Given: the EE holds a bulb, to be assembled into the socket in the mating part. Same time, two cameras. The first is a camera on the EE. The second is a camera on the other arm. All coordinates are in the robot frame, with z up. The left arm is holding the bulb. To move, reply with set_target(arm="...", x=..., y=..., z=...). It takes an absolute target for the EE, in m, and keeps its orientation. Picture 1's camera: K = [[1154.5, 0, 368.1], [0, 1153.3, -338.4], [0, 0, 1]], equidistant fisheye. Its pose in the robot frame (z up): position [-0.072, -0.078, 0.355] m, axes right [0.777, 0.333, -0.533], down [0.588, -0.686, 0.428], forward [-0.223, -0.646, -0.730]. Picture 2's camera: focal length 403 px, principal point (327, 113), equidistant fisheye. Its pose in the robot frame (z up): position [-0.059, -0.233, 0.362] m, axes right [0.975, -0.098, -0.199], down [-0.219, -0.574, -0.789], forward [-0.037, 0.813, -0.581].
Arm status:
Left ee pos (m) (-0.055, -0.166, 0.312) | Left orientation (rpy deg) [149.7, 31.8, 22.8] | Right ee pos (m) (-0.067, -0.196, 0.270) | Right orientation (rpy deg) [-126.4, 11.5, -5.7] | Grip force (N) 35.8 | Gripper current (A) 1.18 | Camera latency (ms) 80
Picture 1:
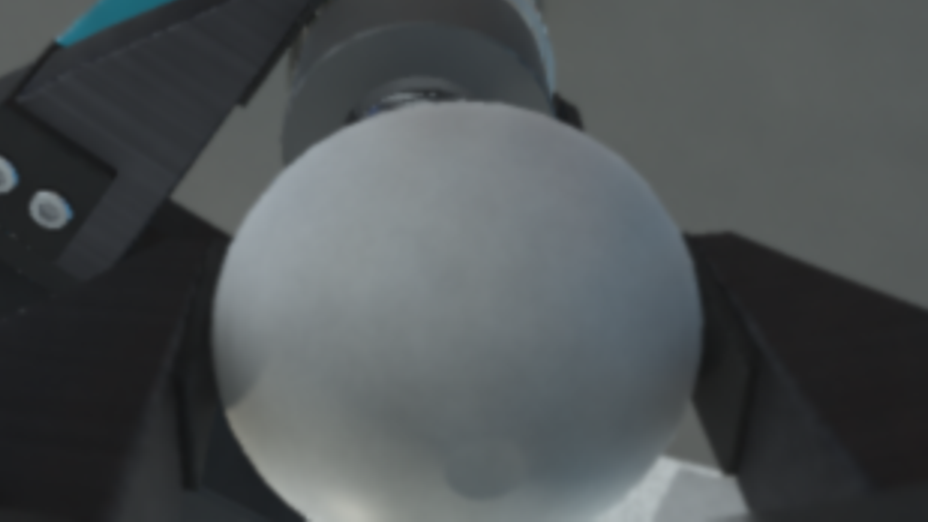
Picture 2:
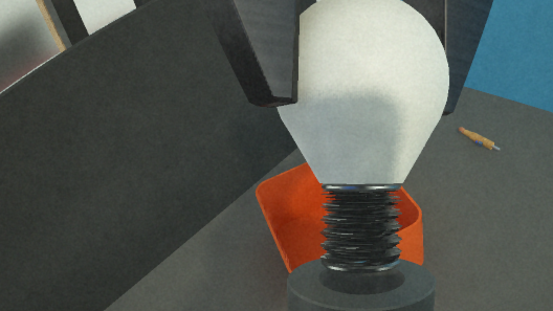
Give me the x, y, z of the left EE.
(-0.055, -0.166, 0.312)
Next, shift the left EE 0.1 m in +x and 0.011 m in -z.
set_target(arm="left", x=0.045, y=-0.166, z=0.301)
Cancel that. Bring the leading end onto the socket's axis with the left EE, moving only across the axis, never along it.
set_target(arm="left", x=-0.055, y=-0.166, z=0.312)
